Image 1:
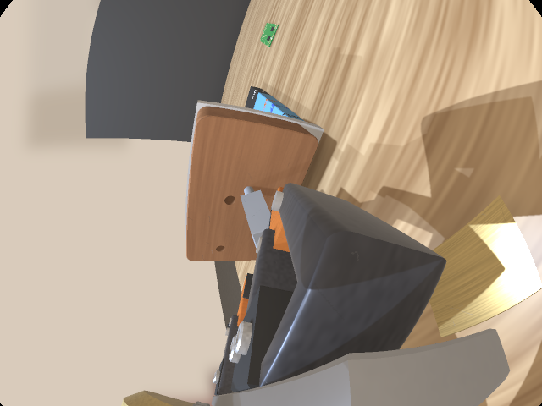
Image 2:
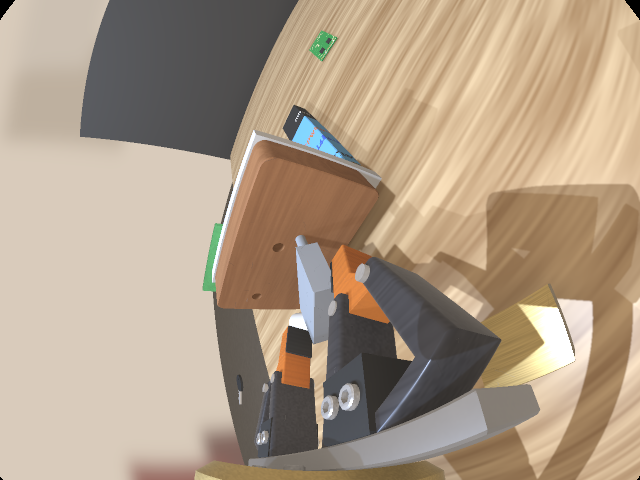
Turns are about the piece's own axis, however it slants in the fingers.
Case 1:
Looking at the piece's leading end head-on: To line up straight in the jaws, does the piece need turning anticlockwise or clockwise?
Anticlockwise
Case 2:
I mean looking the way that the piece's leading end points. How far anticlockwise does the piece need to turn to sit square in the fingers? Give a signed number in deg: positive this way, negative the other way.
-26
